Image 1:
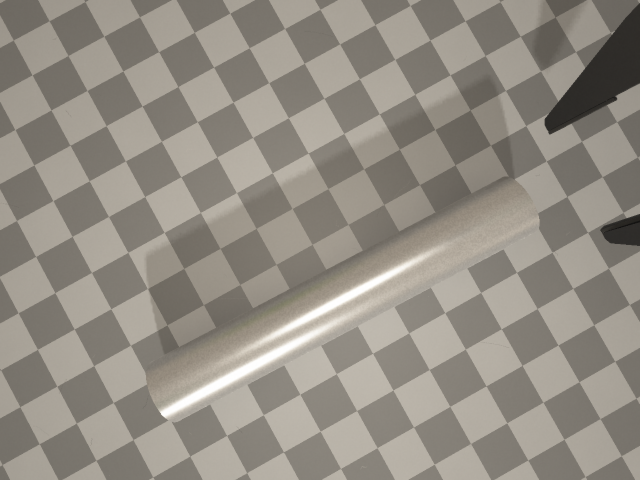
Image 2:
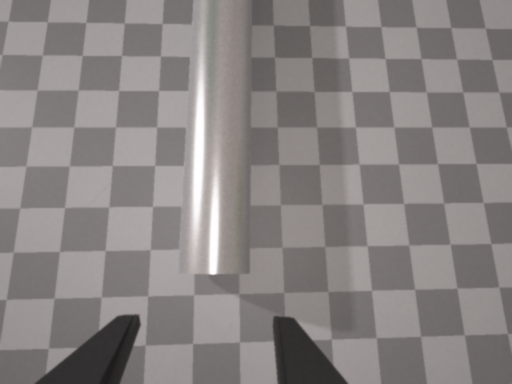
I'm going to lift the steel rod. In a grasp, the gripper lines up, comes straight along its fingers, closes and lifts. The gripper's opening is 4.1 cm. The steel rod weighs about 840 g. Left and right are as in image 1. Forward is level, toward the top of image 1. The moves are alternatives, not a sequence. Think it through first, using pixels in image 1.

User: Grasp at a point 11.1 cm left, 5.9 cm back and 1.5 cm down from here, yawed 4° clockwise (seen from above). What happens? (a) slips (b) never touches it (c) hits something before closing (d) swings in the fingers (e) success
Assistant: Open fingertips: (273, 282) and (311, 373)
Their height above the table: 2.4 cm
Way in: clear.
The fingers overlap it by 0.7 cm from their tips.
They meet a corner or a slope.
That's too steep for friction to hold.
Answer: a

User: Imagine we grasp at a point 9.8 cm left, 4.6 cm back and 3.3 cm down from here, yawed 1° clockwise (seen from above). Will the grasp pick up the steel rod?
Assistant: Open fingertips: (304, 253) and (344, 335)
Their height above the table: 0.6 cm
Way in: clear.
The fingers overlap it by 3.1 cm from their tips.
Width at the pads: 2.7 cm
Once gripped, the pads press on it head-on.
Weight: about 840 g
Center of mass: (342, 297)
The pads can hold that.
Answer: Yes

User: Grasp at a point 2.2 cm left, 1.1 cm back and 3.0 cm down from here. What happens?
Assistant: Open fingertips: (469, 176) and (512, 257)
Their height above the table: 0.9 cm
Way in: clear.
The fingers overlap it by 2.0 cm from their tips.
Width at the pads: 2.7 cm
Once gripped, the pads press on it head-on.
Weight: about 840 g
Center of mass: (342, 297)
That's more twist than the pads can resist.
Answer: It swings in the fingers, since they grip too far from its center of mass.

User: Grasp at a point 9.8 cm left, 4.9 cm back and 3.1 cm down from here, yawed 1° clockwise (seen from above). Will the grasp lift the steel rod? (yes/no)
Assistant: Open fingertips: (304, 258) and (344, 340)
Their height above the table: 0.8 cm
Way in: clear.
The fingers overlap it by 2.8 cm from their tips.
Width at the pads: 2.7 cm
Once gripped, the pads press on it head-on.
Weight: about 840 g
Center of mass: (342, 297)
The pads can hold that.
Answer: yes

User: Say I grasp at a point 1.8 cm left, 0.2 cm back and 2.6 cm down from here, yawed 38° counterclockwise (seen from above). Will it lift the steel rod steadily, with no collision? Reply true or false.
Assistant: Open fingertips: (462, 176) and (546, 215)
Their height above the table: 1.3 cm
Way in: clear.
The fingers overlap it by 1.0 cm from their tips.
They meet a corner or a slope.
That's too steep for friction to hold.
Answer: false

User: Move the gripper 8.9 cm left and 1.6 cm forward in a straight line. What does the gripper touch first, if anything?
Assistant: Path of the gripper's tip: (576, 180) to (345, 140)
Height above the table: 3.9 cm to 3.9 cm
Nothing is in the way.
Answer: Nothing

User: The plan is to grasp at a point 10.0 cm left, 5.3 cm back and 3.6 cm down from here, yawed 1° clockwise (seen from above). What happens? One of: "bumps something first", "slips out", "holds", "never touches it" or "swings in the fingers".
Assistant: Open fingertips: (300, 267) and (339, 347)
Their height above the table: 0.3 cm
Way in: clear.
The fingers overlap it by 3.4 cm from their tips.
Width at the pads: 2.7 cm
Once gripped, the pads press on it head-on.
Weight: about 840 g
Center of mass: (342, 297)
The pads can hold that.
Answer: holds

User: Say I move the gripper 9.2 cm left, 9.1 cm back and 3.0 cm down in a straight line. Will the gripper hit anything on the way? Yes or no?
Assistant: Path of the gripper's tip: (576, 180) to (335, 394)
Height above the table: 3.9 cm to 0.8 cm
After 4.9 cm, a finger hits the steel rod at (458, 220).
Answer: Yes
